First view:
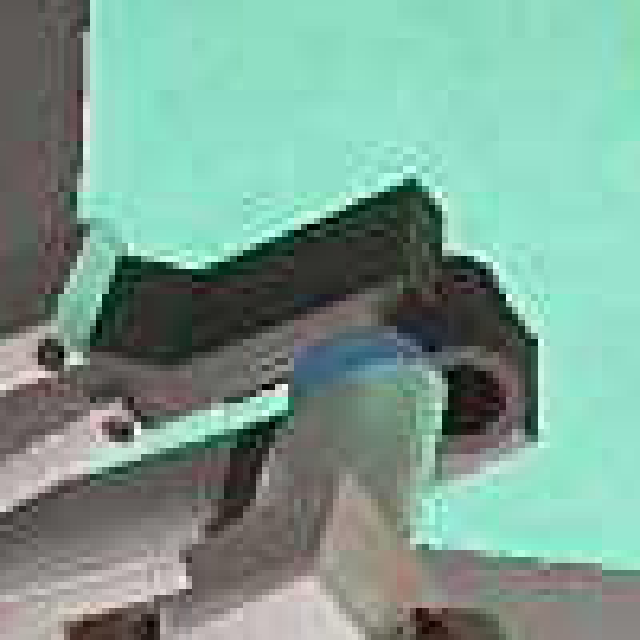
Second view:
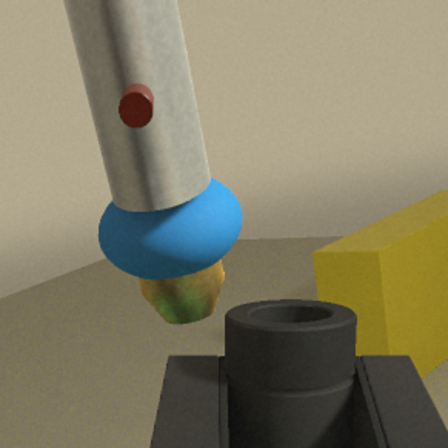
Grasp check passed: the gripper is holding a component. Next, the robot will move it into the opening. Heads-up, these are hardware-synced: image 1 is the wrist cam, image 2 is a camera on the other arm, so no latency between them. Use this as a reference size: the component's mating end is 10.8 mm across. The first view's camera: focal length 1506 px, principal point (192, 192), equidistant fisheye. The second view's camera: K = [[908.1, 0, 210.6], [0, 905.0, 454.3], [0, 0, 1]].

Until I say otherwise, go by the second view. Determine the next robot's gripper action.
Swing the component's rear end 10 degrees right and 8 degrees farther from the camera, pivoting on its tip. Shift the component 13 mm right and 4 mm farther from the camera. Then slide it straight in.
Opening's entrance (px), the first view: (460, 402)
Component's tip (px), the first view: (380, 348)
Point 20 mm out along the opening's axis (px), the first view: (479, 502)
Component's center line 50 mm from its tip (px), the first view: (303, 602)
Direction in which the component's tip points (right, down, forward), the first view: [0.25, -0.39, 0.89]
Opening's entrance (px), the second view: (290, 312)
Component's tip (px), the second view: (189, 313)
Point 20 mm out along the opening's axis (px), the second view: (292, 156)
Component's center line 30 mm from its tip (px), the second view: (136, 70)
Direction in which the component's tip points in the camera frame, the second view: [0.19, 0.85, 0.48]
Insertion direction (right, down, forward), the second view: [0.02, 0.93, 0.37]
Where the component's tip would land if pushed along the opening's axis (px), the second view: (189, 320)
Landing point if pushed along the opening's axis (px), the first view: (379, 344)
